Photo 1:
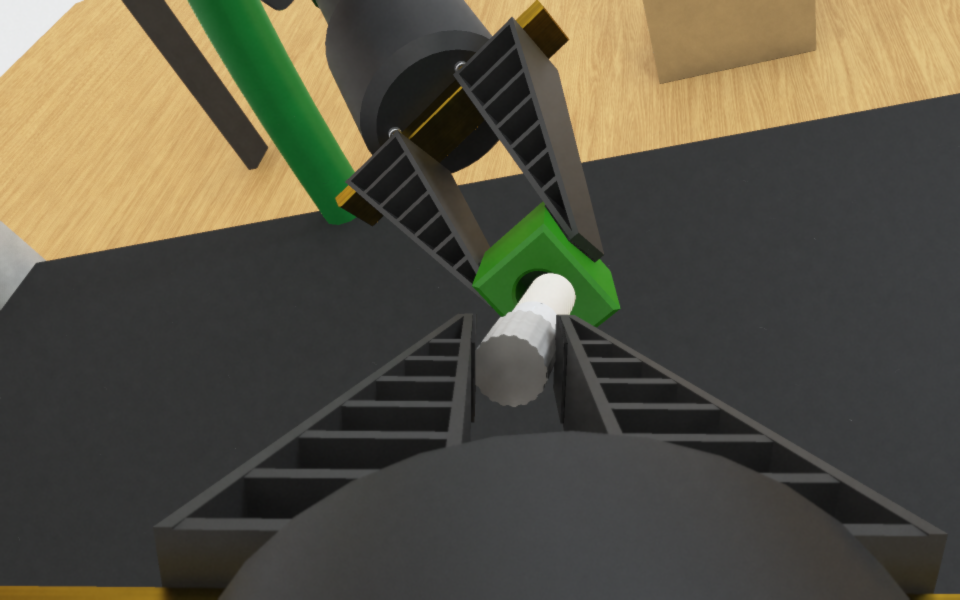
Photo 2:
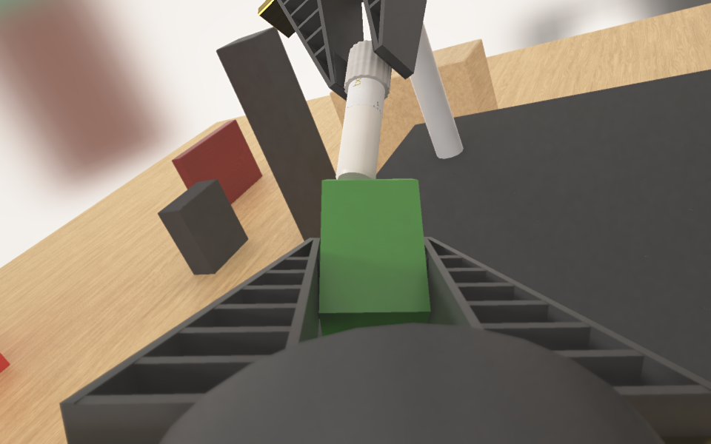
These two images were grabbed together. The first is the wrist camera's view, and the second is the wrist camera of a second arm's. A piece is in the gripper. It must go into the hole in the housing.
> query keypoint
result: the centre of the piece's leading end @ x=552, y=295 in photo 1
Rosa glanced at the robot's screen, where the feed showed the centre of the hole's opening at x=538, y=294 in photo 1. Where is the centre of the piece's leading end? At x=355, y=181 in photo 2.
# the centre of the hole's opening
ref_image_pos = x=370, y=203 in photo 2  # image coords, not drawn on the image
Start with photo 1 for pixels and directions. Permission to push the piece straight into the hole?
No. Swing the piece's tail end 9.4° to the right, pivoting on its tip. Move the piece 4 mm to the left and 3 mm further from the camera. Then slide it straight in.

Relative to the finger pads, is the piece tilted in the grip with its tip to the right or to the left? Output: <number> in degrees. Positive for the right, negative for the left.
14.6
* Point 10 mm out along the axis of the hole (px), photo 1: x=537, y=305
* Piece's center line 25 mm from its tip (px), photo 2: x=363, y=115
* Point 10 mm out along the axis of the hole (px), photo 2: x=369, y=176
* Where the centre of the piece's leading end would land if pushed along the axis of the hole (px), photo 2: x=355, y=204
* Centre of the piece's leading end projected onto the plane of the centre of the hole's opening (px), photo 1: x=552, y=285

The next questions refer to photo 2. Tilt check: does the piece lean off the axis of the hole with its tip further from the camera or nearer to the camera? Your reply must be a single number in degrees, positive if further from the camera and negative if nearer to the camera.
6.0

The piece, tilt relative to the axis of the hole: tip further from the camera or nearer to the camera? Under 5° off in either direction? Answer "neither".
Further

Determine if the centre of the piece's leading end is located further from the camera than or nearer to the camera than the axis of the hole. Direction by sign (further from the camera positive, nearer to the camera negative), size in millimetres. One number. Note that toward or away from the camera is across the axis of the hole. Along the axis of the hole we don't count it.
1
